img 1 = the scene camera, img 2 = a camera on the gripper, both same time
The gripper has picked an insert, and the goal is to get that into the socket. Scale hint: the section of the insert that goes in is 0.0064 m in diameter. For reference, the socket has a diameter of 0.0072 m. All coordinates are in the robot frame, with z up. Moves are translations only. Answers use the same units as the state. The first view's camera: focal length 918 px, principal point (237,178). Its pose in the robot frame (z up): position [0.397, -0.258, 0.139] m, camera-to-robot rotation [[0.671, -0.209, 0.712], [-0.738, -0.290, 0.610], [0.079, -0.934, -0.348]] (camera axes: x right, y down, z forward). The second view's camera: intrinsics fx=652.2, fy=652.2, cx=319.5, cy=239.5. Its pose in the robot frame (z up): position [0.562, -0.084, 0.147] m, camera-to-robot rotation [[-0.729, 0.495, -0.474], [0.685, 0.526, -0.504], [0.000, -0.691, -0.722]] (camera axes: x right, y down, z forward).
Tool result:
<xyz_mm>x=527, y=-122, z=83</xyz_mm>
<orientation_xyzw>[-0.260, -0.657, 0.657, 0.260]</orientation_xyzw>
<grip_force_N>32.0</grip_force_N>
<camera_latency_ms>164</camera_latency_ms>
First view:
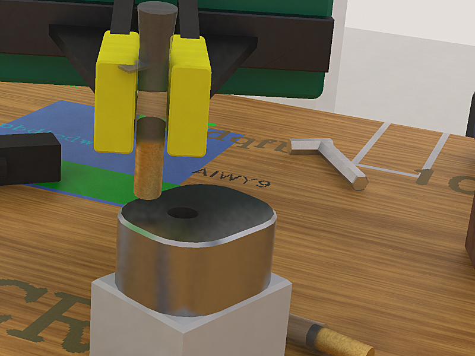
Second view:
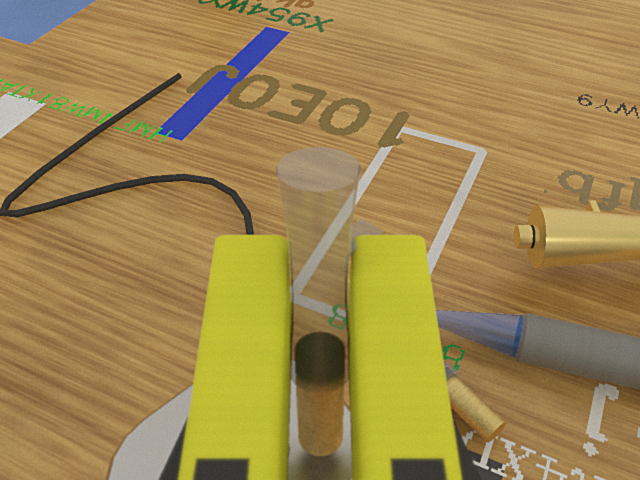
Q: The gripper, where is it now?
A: x=527, y=-122, z=83
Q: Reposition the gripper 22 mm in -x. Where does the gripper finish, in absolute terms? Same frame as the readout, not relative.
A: x=505, y=-122, z=83
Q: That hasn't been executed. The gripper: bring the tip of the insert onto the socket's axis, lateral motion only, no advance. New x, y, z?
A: x=533, y=-128, z=83
